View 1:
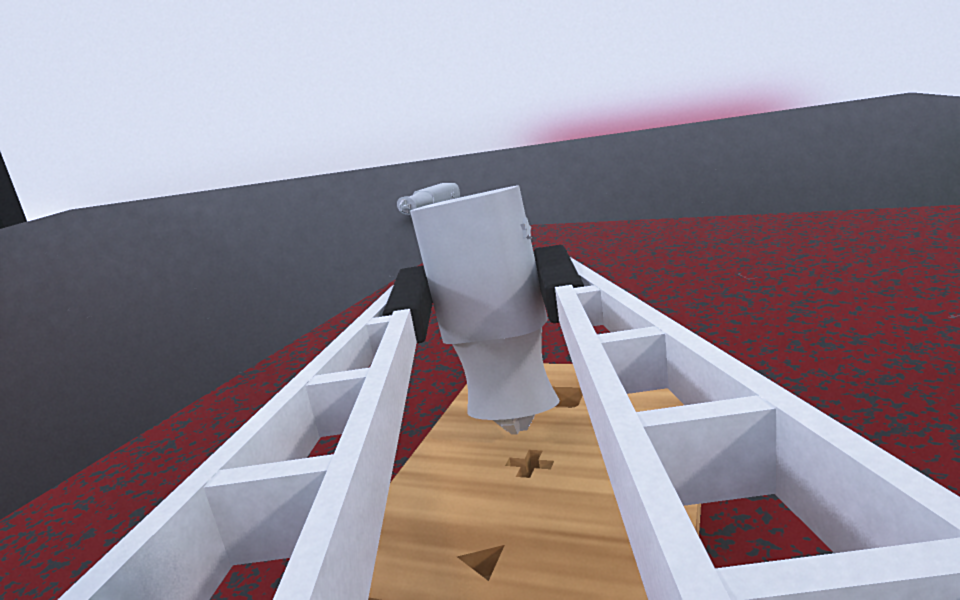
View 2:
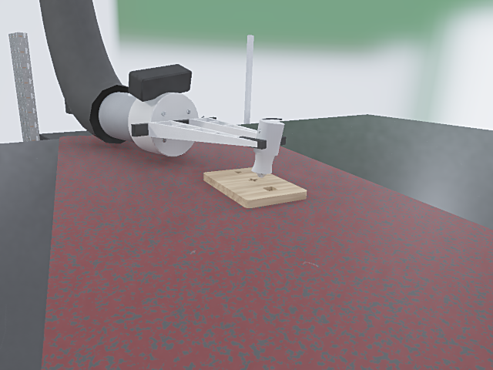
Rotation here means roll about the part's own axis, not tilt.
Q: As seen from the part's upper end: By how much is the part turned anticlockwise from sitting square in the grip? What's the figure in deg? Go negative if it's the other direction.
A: -20
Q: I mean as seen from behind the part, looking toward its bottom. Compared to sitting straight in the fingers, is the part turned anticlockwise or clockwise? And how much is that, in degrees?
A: Clockwise, 20°
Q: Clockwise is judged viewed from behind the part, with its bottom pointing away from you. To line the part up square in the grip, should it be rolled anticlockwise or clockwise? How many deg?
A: Anticlockwise, 20°
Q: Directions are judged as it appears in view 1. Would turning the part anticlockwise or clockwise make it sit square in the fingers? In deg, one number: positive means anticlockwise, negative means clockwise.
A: 20
